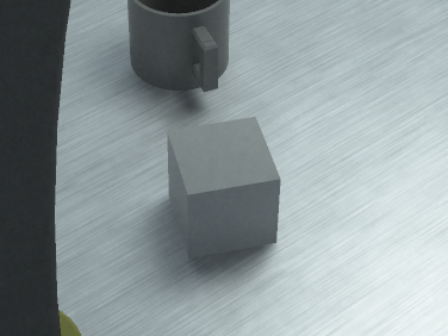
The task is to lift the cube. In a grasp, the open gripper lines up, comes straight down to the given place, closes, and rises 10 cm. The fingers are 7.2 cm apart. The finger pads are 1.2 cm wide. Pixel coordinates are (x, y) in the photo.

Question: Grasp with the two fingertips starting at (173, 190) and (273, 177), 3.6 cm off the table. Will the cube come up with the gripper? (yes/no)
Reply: yes
